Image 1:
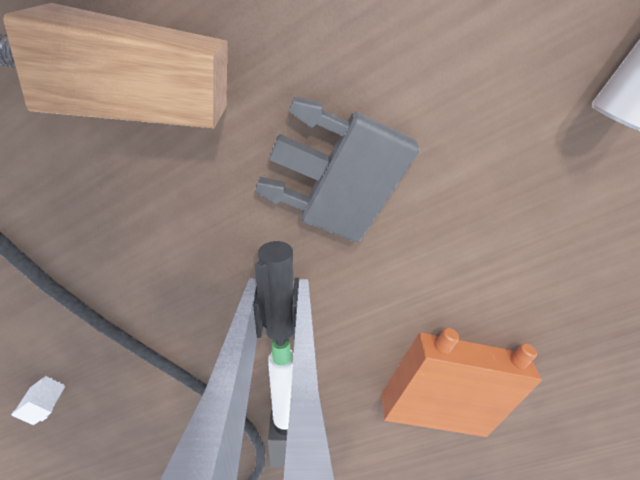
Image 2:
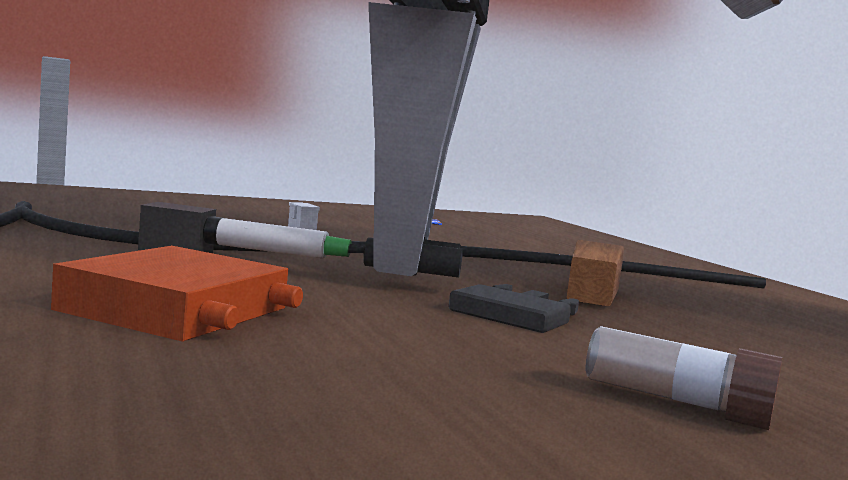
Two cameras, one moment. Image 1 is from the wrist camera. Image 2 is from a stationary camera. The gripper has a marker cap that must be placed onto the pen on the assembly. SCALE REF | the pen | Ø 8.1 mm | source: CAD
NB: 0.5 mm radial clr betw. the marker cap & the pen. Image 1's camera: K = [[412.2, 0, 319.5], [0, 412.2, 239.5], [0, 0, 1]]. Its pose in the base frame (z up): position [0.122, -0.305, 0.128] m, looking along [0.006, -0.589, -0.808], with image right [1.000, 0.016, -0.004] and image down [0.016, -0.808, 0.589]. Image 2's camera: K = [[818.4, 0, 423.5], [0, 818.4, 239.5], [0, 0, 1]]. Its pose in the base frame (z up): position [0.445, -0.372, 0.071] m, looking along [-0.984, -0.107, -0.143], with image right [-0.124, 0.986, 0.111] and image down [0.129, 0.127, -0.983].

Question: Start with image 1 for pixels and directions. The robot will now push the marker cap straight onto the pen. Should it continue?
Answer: Yes. It's lined up and straight, so guide it straight on.
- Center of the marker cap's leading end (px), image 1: (280, 329)
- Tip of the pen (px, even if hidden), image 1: (280, 331)
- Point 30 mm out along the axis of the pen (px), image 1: (276, 275)
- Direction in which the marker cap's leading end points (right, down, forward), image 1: [-0.02, 0.80, 0.59]
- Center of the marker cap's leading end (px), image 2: (366, 251)
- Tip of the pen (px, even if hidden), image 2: (365, 250)
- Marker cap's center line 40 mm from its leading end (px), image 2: (460, 263)
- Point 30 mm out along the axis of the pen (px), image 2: (435, 259)
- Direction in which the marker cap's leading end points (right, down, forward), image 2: [-0.99, -0.12, 0.11]
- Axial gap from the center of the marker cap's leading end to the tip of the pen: 0.6 mm
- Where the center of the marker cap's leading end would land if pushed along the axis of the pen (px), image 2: (365, 251)
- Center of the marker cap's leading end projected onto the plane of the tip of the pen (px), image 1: (280, 330)
